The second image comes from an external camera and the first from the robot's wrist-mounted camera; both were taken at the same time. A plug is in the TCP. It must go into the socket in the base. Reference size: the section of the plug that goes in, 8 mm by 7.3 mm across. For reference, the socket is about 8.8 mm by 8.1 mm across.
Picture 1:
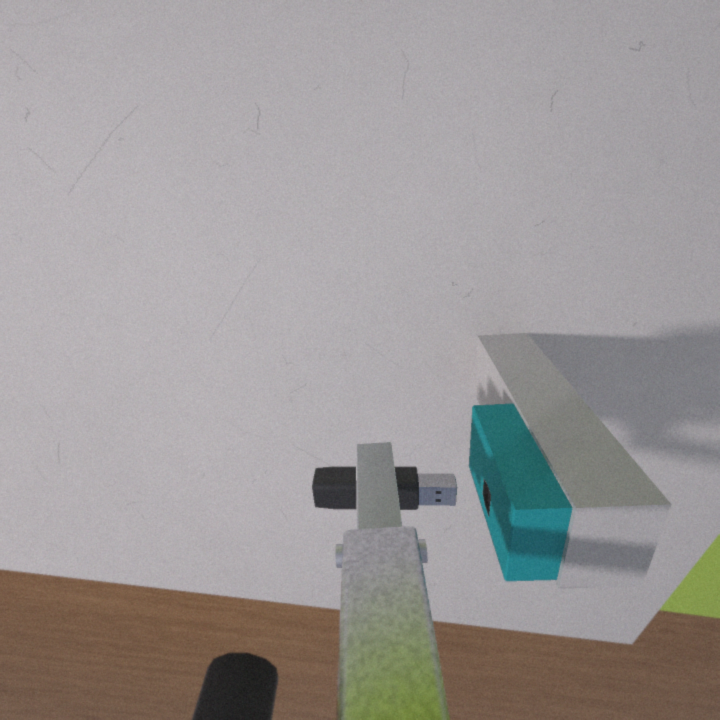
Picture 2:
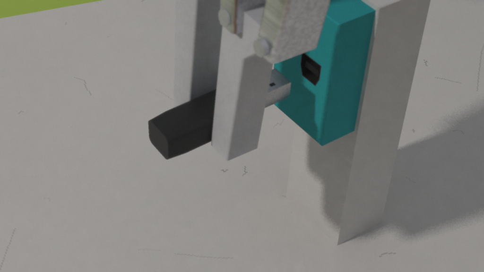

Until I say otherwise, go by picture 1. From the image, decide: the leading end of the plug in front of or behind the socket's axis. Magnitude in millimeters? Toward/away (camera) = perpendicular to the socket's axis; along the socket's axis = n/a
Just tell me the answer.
Behind, 0.8 mm
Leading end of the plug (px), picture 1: (455, 488)
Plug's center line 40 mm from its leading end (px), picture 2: (173, 132)
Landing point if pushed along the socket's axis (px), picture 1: (484, 486)
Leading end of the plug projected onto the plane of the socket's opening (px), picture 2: (306, 74)
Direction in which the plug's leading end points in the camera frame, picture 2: [0.81, -0.38, 0.43]
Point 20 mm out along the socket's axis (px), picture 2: (259, 91)
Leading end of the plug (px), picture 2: (283, 83)
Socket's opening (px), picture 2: (310, 69)
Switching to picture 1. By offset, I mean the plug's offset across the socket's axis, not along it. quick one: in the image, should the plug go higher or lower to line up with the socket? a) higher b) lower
b
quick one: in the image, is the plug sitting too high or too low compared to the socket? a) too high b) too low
a
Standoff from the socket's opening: 9.4 mm
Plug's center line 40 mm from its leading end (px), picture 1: (331, 487)
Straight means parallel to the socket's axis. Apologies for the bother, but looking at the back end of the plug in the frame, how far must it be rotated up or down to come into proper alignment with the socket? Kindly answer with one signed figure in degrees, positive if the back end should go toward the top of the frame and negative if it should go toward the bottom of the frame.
-2.5°
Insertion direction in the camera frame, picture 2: [0.80, -0.36, 0.47]
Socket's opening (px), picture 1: (486, 496)
